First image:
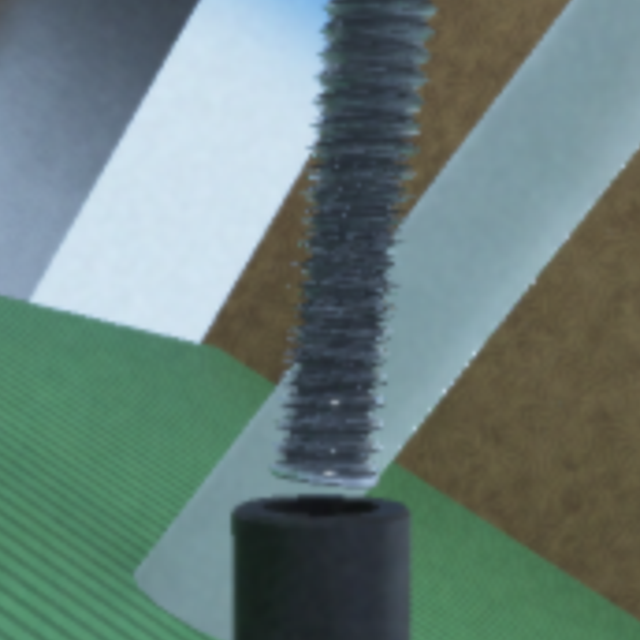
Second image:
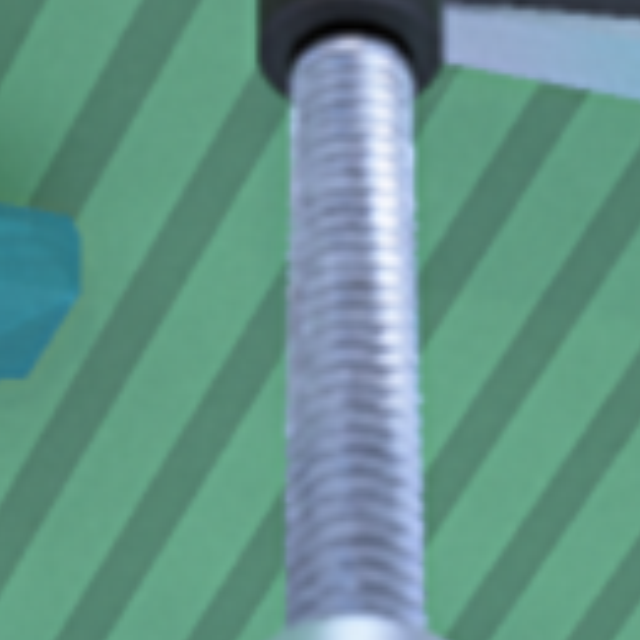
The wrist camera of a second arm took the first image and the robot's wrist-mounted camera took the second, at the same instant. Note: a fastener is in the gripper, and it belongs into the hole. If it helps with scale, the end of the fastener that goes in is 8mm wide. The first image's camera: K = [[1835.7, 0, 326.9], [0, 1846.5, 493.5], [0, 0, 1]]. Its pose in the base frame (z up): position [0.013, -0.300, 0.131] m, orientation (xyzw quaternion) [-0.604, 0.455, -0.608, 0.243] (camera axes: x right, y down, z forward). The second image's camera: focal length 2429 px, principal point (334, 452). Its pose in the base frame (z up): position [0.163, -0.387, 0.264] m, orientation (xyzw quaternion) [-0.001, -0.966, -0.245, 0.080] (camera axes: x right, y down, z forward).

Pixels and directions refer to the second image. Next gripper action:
Tilt the fastener's tail end 7° further from the camera, pivoting on its tip. Then push it straight in.
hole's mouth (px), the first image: (321, 506)
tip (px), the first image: (322, 480)
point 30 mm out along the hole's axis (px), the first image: (322, 68)
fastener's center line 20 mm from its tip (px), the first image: (357, 192)
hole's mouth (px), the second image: (350, 59)
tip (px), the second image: (351, 80)
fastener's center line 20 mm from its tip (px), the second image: (352, 304)
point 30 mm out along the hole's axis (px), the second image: (353, 441)
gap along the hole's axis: 1.9 mm
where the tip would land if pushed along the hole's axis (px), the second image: (350, 58)
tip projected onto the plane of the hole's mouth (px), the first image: (322, 506)
